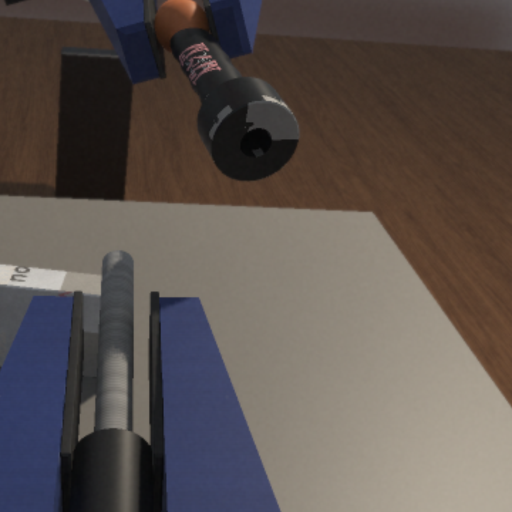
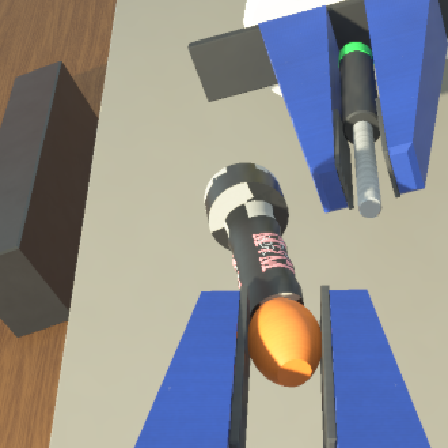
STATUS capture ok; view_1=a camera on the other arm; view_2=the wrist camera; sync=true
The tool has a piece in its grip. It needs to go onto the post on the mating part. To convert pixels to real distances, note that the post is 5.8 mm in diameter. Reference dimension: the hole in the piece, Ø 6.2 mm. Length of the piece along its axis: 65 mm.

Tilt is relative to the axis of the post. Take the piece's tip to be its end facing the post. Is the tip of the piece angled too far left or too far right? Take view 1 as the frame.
Too far right
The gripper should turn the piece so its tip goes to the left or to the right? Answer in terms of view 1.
So the tip goes to the left.
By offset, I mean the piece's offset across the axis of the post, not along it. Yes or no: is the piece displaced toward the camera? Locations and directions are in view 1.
Yes
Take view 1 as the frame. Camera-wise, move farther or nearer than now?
Farther
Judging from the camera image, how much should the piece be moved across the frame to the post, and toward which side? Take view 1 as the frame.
27 mm toward the left
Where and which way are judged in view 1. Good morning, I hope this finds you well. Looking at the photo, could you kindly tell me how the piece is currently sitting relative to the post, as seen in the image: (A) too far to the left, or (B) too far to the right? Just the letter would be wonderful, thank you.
B
